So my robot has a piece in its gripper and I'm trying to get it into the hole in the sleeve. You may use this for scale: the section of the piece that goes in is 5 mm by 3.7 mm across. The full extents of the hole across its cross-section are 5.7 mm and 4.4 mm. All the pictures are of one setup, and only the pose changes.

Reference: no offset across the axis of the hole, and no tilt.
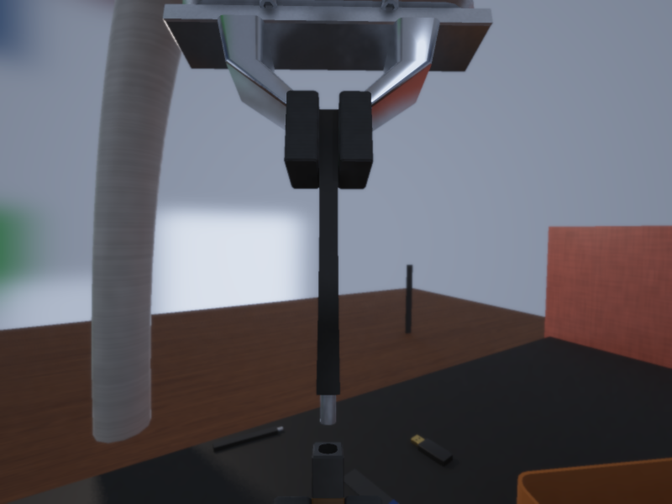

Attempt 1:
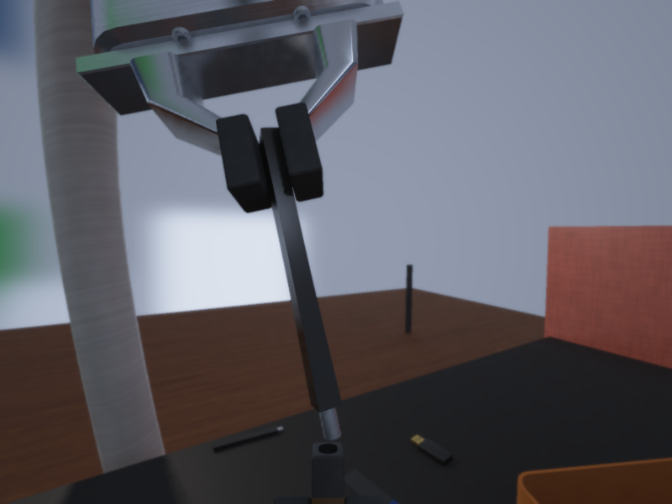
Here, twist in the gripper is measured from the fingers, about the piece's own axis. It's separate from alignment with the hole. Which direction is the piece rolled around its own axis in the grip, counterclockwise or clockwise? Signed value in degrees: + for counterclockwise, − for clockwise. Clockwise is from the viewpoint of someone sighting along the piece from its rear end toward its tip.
16
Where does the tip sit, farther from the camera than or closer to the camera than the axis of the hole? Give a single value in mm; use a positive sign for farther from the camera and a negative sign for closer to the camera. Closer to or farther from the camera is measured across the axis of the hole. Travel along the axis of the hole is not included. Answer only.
0
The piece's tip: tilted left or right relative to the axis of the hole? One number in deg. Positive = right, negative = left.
13
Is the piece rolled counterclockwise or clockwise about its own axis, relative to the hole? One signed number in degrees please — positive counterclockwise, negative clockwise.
16
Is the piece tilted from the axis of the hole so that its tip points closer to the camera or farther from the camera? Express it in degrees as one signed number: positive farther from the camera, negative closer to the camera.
-1

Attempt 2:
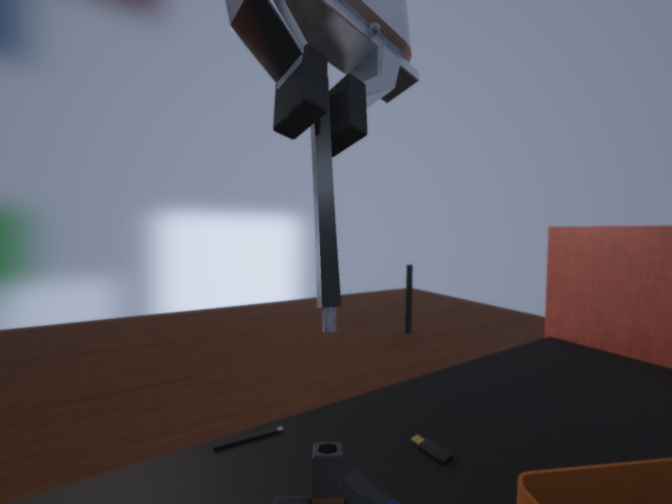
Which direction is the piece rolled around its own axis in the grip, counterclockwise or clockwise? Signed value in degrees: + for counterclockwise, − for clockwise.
-29
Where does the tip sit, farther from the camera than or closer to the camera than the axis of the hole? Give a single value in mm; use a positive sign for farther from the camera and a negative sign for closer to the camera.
11
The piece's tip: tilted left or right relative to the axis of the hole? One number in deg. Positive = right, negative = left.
3
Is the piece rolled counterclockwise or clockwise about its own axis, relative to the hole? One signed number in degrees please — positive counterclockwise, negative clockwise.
10
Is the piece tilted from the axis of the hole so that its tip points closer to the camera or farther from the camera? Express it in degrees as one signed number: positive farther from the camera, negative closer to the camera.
1
